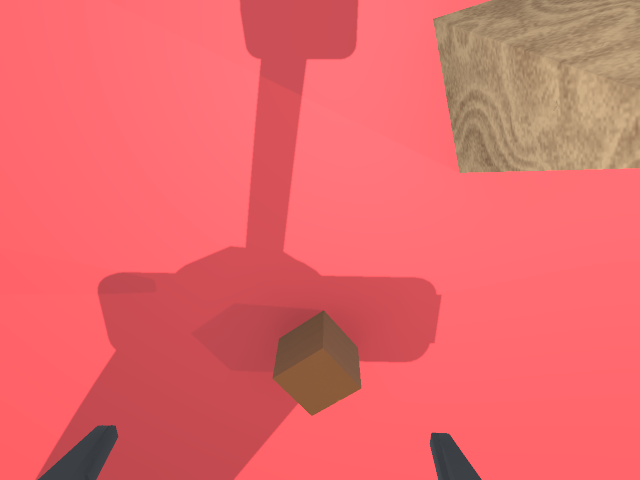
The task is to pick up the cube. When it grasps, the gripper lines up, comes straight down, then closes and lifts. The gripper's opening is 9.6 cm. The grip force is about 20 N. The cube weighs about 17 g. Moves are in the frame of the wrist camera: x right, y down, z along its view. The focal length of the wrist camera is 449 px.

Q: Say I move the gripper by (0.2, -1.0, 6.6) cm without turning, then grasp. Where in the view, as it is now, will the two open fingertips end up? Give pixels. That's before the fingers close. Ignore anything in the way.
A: (187, 347) and (399, 352)

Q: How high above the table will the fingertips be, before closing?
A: 0.7 cm

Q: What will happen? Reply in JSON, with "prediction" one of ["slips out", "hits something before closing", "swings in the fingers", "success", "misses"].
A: {"prediction": "success"}

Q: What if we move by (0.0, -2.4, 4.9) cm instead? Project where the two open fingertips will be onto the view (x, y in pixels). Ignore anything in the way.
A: (170, 323) and (400, 327)
